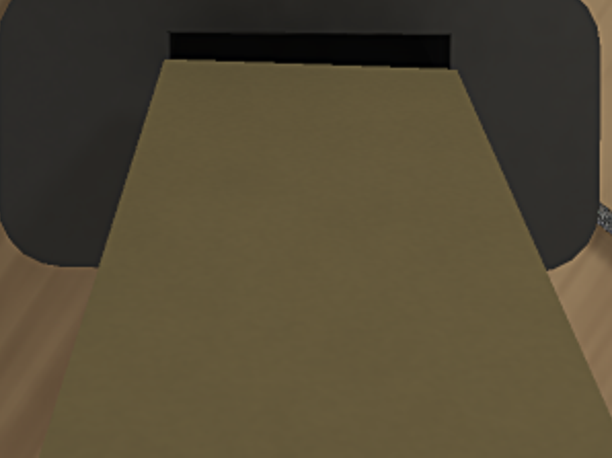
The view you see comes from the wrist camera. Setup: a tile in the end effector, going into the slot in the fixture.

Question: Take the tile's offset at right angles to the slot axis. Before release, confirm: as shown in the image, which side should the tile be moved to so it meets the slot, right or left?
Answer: Right
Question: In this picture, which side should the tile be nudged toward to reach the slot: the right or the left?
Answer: It should be nudged toward the right.
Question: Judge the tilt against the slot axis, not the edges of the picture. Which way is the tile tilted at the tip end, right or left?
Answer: Right
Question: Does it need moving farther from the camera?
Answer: No.
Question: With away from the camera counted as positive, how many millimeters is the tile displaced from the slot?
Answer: 1 mm
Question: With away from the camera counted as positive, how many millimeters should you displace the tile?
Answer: -1 mm
